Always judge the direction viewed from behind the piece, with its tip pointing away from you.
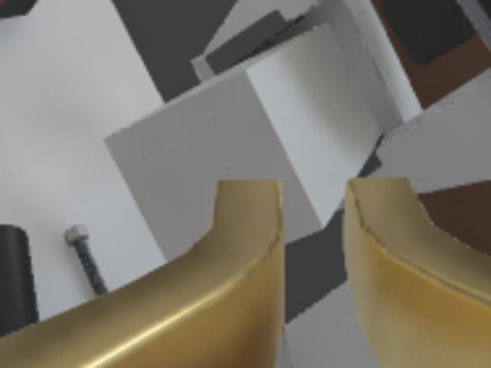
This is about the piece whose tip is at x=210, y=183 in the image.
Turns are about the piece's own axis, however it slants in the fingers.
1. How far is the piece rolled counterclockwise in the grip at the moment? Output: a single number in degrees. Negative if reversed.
9
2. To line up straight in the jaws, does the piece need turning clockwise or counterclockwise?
Clockwise
